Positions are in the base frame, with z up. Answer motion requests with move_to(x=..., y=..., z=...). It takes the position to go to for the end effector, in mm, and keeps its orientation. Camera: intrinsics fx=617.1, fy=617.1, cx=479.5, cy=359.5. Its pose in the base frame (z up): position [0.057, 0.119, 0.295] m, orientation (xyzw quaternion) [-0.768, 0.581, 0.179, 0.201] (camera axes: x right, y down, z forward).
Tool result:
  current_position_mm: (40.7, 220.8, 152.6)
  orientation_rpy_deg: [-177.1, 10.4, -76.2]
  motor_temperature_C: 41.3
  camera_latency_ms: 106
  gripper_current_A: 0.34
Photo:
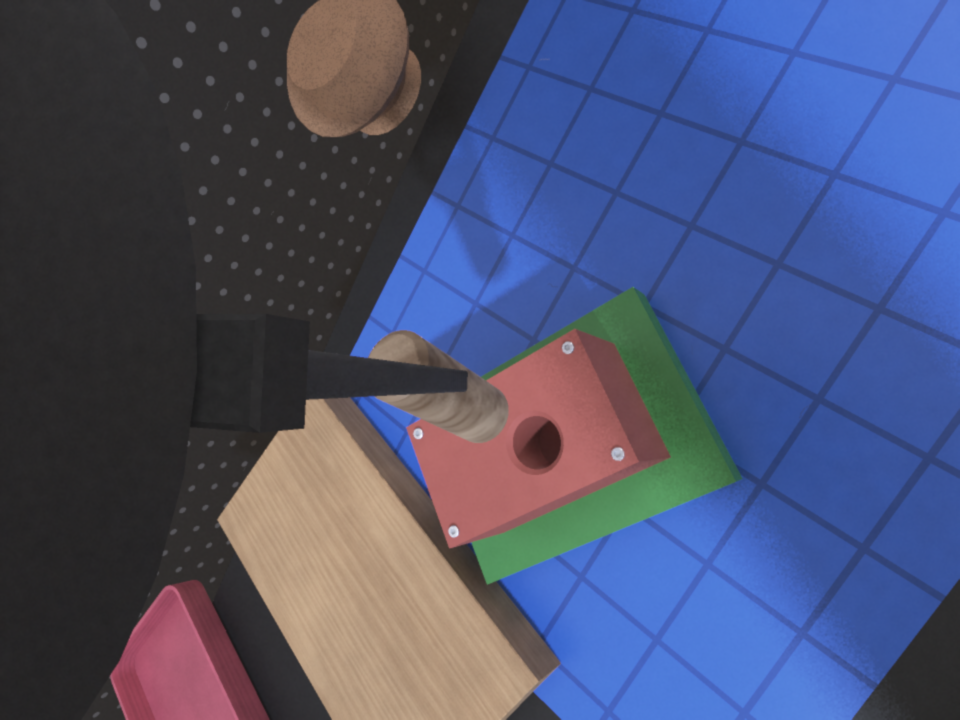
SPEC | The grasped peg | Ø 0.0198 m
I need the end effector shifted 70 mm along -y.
move_to(x=40.7, y=150.8, z=152.6)
